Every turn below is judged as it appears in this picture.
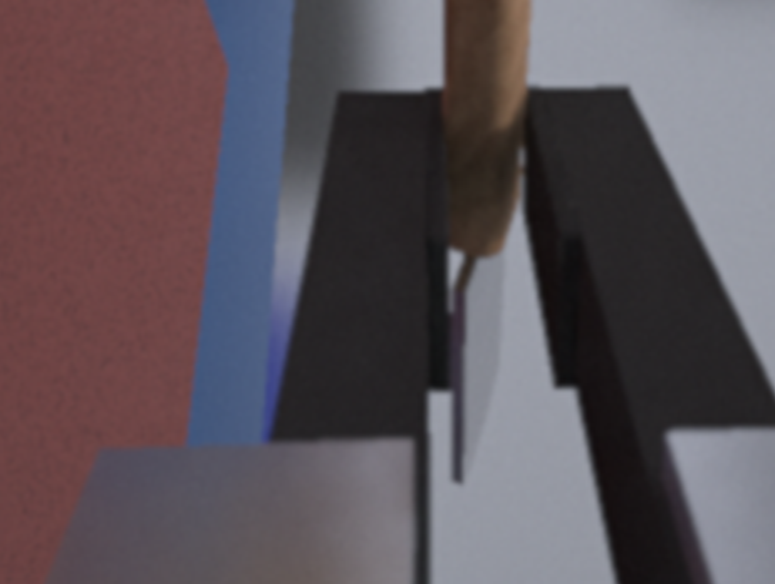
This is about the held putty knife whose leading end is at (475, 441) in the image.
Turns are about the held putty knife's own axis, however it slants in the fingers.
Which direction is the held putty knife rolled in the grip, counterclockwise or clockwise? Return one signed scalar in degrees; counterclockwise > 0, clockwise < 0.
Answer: -19
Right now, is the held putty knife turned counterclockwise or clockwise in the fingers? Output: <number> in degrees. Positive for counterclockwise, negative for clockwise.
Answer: -19
